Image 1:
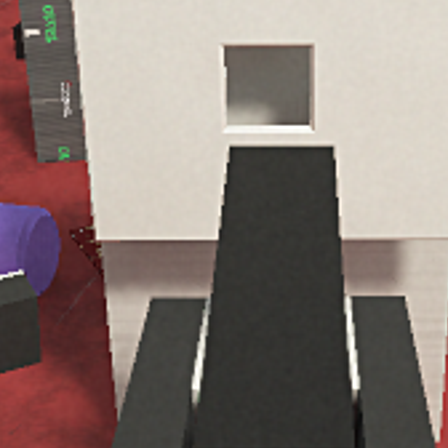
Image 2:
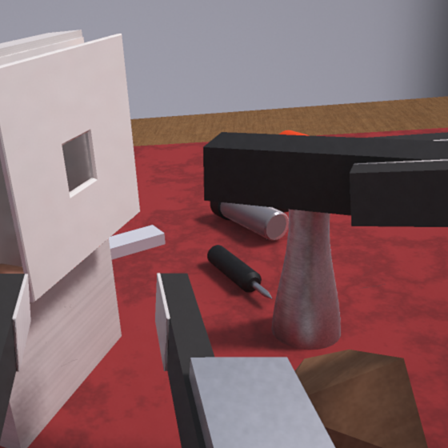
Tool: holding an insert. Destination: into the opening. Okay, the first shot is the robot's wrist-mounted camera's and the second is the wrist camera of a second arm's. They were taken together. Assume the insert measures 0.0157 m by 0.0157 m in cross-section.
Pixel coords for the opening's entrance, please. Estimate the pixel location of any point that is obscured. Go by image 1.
(267, 89)

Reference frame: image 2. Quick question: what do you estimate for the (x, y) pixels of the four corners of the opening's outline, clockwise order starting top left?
(63, 145), (89, 132), (96, 178), (71, 194)

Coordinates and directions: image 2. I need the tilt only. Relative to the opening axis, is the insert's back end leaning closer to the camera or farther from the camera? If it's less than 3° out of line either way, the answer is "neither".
neither

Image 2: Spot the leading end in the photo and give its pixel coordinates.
(212, 165)

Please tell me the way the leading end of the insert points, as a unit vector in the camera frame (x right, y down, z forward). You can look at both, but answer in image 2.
[-0.87, -0.13, 0.48]

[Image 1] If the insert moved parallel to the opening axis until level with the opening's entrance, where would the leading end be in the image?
(284, 90)

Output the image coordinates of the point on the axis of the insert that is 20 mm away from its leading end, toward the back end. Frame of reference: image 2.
(283, 170)

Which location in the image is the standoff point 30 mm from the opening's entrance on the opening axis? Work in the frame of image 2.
(165, 166)

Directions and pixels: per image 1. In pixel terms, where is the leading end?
(282, 192)

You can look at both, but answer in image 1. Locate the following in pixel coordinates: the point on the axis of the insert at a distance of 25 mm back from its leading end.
(280, 279)

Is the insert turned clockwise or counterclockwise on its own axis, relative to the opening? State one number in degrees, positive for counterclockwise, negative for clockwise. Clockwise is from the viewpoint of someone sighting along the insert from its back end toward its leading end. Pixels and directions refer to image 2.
0

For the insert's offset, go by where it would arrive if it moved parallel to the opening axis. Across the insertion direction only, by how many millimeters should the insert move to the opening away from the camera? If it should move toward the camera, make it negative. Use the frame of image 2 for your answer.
-3.1 mm

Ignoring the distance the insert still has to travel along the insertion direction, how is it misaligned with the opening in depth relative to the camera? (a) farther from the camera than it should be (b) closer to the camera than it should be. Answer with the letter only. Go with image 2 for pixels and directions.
a

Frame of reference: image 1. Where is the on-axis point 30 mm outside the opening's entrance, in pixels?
(263, 154)

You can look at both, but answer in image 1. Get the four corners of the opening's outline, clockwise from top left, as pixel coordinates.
(223, 48), (310, 48), (310, 128), (226, 129)

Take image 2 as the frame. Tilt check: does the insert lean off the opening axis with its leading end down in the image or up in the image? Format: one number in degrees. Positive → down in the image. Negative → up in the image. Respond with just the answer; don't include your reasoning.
-2

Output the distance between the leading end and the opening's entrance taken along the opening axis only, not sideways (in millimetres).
43.5

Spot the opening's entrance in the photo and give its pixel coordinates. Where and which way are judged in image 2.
(80, 162)

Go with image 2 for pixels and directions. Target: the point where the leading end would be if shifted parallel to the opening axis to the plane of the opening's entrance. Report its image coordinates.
(85, 160)

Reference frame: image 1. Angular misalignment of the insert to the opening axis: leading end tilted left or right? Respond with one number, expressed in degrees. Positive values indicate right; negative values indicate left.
0
